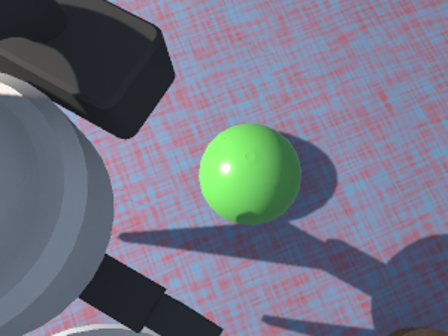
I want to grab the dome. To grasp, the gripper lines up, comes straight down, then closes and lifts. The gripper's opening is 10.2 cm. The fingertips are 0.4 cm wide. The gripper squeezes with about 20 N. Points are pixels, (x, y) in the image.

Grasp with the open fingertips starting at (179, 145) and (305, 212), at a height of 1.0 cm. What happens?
It's held firmly, and lifts cleanly.
